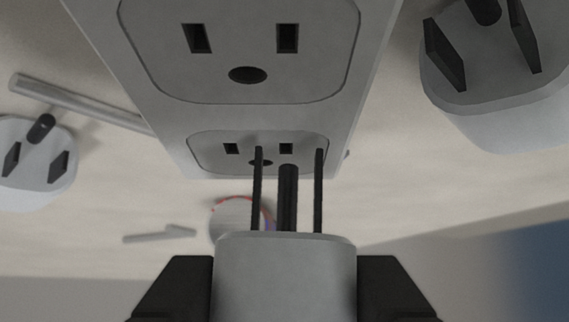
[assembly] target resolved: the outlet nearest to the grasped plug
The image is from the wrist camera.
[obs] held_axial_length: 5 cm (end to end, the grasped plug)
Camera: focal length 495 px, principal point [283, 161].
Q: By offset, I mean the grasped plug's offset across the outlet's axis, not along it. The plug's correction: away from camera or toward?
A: Away from the camera.

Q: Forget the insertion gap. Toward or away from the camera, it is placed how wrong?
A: Too much toward the camera

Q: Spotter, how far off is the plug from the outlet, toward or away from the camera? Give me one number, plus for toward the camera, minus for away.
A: +8.7 mm

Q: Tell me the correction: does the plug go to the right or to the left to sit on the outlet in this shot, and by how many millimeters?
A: To the left, 6.8 millimeters

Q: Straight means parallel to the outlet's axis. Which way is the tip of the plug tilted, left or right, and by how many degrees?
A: Right, 2 degrees

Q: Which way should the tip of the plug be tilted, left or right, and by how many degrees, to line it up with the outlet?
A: Left, 2 degrees
